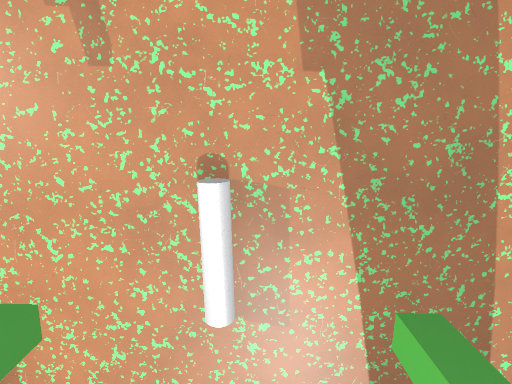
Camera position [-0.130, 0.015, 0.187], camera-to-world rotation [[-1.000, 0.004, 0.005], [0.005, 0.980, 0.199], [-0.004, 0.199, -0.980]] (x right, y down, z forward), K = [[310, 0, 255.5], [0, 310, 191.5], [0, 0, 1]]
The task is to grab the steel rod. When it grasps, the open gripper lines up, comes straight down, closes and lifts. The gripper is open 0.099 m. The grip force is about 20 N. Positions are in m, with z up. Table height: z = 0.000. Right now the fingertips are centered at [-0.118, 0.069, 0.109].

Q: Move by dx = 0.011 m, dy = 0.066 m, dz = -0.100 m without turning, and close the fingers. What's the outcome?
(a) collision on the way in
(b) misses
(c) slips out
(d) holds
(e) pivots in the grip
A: d
